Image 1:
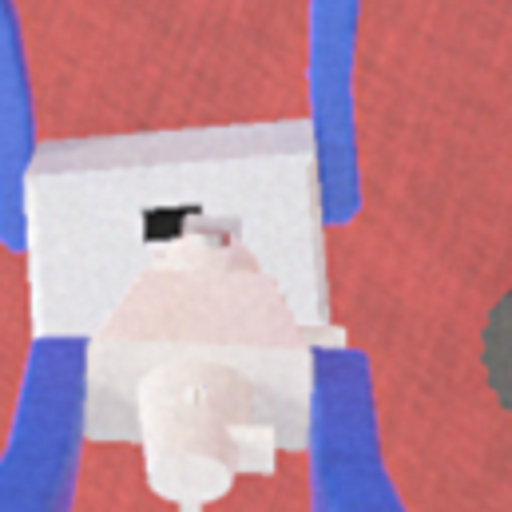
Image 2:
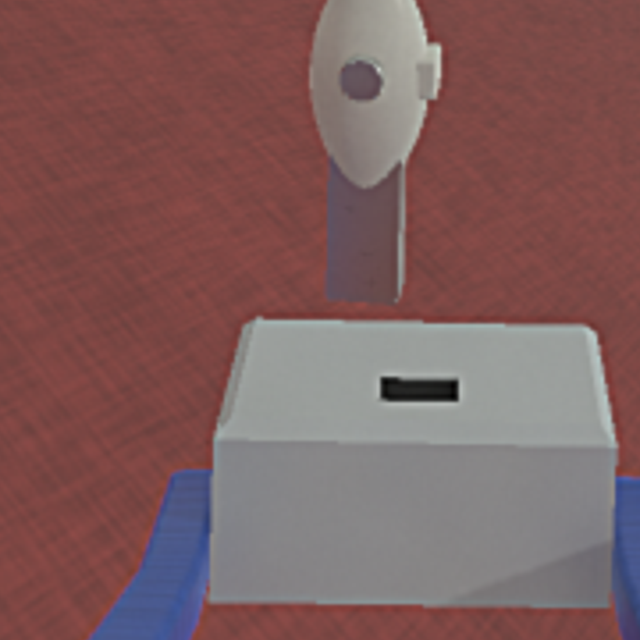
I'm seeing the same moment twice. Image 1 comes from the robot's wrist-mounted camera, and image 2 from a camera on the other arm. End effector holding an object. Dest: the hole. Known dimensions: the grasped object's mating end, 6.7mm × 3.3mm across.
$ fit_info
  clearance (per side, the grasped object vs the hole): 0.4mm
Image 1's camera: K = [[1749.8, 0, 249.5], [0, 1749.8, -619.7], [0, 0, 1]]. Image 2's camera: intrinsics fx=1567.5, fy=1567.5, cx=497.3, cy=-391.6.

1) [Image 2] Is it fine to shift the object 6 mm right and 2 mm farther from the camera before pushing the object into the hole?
Not yet. Tilt the object's tail end 6° farther from the camera, pivoting on its leading end. Turn it 7° counterclockwise, as seen from its tail end. Then make that move, and slide it straight in.
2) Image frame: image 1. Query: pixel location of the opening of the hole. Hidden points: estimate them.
(172, 223)
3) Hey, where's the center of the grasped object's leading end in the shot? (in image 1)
(213, 230)
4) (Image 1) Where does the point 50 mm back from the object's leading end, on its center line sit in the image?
(201, 352)
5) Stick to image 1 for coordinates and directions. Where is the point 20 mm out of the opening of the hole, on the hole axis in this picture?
(165, 282)
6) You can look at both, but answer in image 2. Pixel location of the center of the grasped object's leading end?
(364, 292)
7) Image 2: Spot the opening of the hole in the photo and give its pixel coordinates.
(419, 389)
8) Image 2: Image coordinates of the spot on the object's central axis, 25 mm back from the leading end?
(370, 39)
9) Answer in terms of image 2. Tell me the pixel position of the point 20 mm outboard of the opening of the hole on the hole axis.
(427, 183)
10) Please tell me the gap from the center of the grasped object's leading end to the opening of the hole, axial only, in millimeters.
10 mm
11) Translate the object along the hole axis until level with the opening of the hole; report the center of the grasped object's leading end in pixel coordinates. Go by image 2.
(360, 400)
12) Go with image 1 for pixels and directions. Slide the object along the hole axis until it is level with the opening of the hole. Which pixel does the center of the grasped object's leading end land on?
(215, 202)
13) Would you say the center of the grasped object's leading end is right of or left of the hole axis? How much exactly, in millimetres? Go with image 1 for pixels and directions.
right, 5 mm
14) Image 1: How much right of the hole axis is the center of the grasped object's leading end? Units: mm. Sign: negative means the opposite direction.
5
